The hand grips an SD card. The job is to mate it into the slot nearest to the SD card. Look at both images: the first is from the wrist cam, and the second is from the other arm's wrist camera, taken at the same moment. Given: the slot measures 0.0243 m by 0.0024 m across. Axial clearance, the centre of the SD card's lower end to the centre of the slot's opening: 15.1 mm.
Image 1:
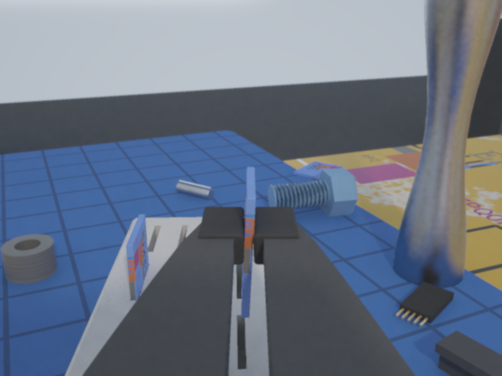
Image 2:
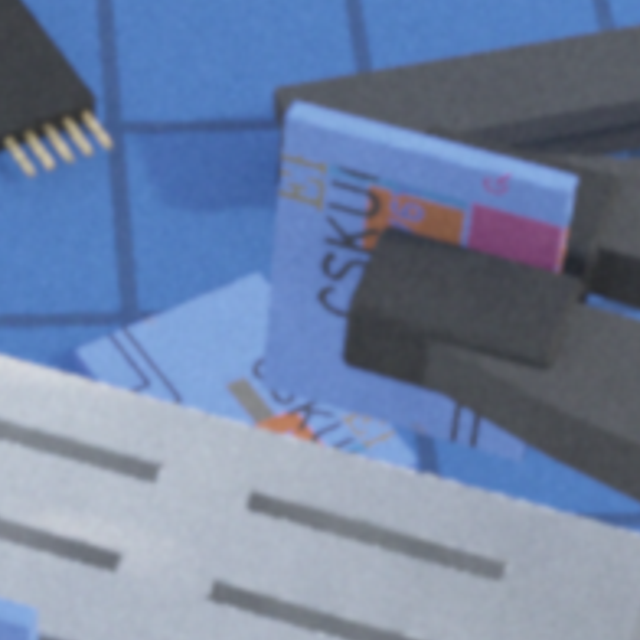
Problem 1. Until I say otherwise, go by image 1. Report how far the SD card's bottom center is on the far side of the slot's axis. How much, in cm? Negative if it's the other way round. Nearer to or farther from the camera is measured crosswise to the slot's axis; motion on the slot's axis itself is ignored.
0.0
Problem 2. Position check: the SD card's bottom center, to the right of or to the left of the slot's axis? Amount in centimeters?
right, 0.1 cm
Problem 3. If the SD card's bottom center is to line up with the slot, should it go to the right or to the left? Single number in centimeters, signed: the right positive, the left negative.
-0.1
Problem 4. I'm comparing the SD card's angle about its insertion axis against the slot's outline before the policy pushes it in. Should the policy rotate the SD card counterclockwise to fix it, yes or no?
Yes.
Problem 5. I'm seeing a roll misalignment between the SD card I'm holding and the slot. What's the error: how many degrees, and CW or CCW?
2° CW
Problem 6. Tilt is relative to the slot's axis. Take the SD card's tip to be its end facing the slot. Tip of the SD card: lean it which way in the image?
Right
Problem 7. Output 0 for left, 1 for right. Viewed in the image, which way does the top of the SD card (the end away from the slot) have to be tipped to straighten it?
0
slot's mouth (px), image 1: x=241, y=339
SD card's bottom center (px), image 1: x=245, y=292
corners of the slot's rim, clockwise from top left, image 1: x=236, y=314, x=244, y=314, x=246, y=368, x=237, y=368
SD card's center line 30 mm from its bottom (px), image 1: x=250, y=188
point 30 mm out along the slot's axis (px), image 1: x=241, y=243
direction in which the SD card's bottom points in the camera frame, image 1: [-0.04, 0.94, 0.34]
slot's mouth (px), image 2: x=375, y=534
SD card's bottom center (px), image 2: x=393, y=417
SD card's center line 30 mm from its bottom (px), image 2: x=427, y=163
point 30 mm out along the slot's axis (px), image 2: x=406, y=311
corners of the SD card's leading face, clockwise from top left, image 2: x=268, y=372, x=527, y=447, x=521, y=463, x=261, y=387
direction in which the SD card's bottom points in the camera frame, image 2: [-0.03, 0.72, 0.70]
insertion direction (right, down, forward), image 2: [-0.02, 0.68, 0.73]
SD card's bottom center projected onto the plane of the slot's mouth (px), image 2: x=378, y=525
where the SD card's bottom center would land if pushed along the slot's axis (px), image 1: x=245, y=339
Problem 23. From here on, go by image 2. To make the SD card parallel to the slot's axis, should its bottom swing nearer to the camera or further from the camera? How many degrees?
further, 3 degrees
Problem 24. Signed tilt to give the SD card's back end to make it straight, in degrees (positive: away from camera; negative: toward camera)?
-3°
